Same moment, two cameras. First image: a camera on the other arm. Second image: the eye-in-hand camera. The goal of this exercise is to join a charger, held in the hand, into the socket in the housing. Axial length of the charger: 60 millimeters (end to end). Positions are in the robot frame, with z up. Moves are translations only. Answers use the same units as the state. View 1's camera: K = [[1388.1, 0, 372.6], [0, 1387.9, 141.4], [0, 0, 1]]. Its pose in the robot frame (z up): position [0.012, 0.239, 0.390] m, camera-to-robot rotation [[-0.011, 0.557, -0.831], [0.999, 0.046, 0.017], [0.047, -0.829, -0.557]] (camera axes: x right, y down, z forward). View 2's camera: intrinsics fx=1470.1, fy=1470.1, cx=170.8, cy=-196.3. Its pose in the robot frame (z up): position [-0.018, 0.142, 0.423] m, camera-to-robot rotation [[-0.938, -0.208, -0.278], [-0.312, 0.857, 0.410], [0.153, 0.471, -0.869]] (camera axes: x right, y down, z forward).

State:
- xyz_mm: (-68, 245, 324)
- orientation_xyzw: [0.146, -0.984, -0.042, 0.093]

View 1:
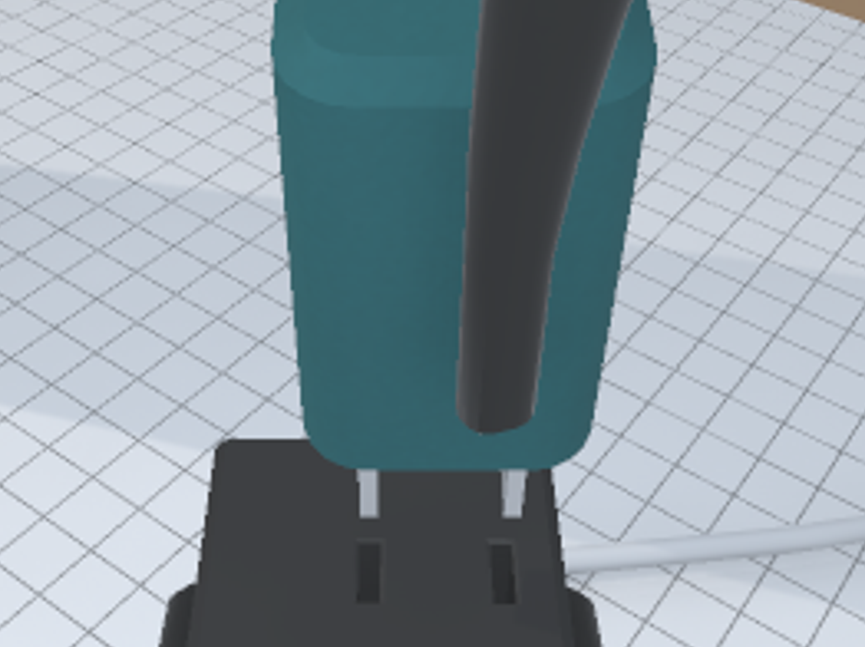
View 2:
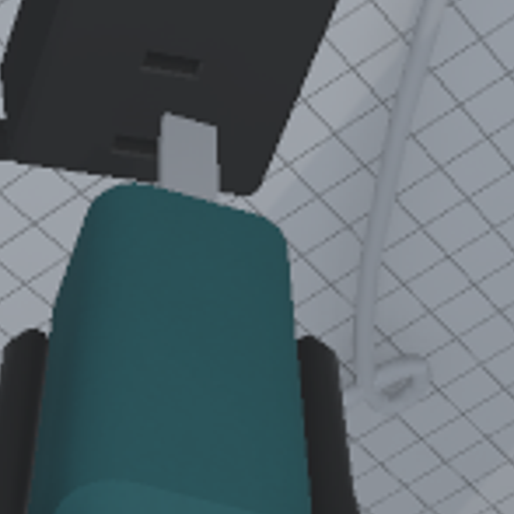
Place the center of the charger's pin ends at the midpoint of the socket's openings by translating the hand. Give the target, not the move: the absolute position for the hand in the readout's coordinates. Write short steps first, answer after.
Now at (-68, 245, 324)
Move by (0, 1, -11)
x: -68 + 0 = -68
y: 245 + 1 = 246
z: 324 - 11 = 313
Final answer: (-68, 246, 313)

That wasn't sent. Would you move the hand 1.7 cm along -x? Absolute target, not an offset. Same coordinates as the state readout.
(-85, 245, 324)
